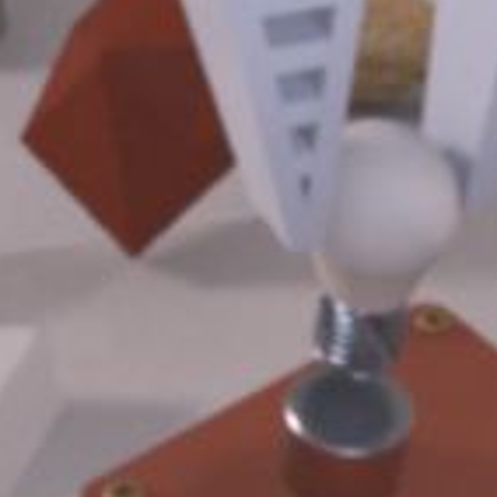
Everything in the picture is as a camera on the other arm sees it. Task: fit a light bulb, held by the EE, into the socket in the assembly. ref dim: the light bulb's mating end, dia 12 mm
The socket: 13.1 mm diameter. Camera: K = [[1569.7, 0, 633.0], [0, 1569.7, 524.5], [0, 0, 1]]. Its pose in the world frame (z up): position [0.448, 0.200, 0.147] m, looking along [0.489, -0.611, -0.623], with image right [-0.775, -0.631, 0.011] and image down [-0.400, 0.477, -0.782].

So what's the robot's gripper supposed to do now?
It's lined up and straight, so push it straight in.
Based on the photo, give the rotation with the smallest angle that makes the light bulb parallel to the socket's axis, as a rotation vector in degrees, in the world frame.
[0, 0, 0]
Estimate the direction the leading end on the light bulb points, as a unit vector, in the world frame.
[0.28, 0.00, -0.96]
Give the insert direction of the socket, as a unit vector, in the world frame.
[0.28, 0.00, -0.96]
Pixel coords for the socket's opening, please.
[350, 405]
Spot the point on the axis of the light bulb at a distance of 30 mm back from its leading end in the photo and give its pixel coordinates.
[383, 167]
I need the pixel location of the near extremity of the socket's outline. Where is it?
[345, 440]
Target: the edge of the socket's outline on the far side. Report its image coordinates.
[355, 372]
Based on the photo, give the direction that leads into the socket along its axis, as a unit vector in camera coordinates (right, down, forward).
[-0.23, 0.64, 0.74]
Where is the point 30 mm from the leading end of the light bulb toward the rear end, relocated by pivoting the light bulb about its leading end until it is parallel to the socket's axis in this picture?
[383, 167]
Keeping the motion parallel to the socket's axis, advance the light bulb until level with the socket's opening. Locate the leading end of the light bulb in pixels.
[349, 404]
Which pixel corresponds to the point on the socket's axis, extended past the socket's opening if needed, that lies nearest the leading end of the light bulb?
[358, 349]
